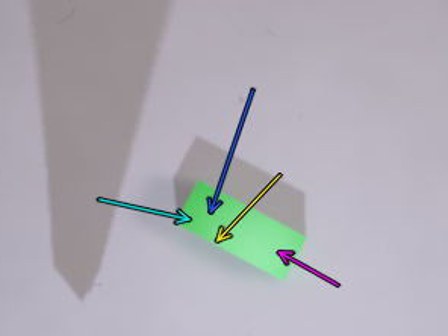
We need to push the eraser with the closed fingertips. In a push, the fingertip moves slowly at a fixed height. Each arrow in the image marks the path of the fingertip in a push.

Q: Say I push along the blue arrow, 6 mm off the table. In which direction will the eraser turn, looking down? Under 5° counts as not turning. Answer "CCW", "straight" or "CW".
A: CCW
